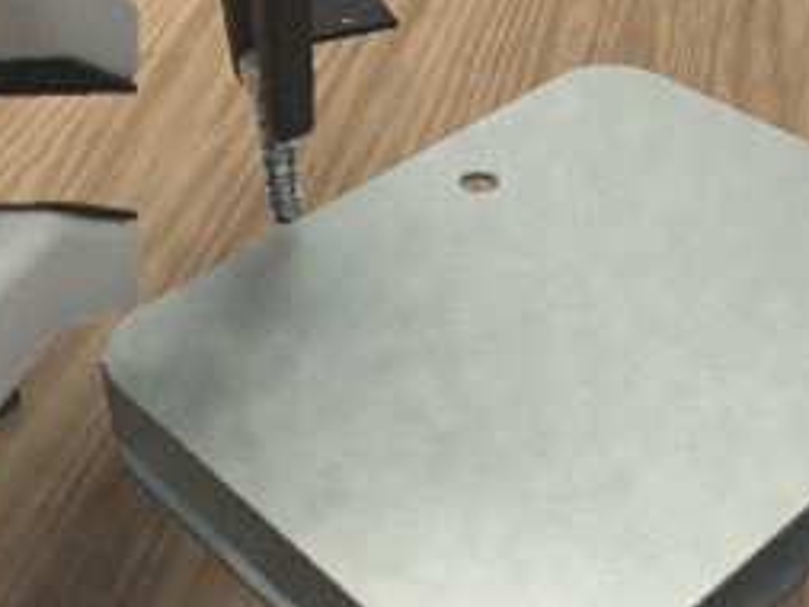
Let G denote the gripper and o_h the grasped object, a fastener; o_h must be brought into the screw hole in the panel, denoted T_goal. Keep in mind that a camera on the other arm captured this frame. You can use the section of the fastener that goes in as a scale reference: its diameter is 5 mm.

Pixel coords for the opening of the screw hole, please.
(479, 180)

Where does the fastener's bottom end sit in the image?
(284, 214)

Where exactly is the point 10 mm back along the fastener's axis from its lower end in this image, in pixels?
(279, 164)

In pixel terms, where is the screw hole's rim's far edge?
(478, 170)

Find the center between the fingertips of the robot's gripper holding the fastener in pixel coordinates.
(273, 105)

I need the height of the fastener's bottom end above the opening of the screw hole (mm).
4 mm

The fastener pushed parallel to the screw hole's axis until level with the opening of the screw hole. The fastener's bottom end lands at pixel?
(286, 234)

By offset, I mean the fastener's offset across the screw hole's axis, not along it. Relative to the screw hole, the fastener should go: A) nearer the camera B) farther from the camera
B

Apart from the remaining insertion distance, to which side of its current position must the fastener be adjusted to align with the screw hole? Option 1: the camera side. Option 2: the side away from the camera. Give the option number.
2

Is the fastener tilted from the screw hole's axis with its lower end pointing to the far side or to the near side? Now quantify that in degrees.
Far side, 5°

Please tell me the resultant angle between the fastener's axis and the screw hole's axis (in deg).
5°
